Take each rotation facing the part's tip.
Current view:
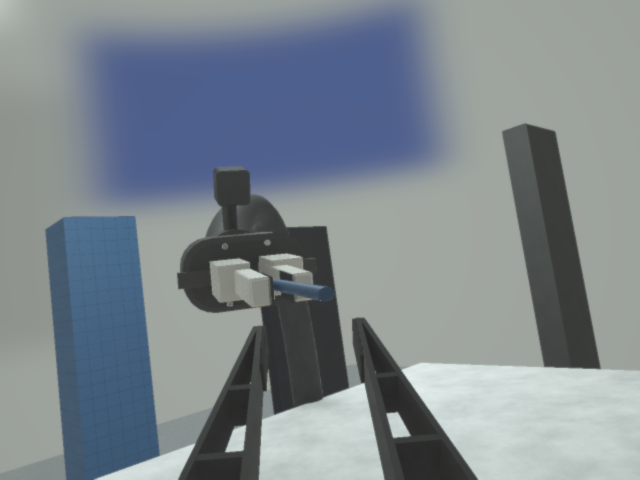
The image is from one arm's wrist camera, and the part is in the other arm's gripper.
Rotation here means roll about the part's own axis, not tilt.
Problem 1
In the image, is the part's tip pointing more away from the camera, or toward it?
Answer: Toward
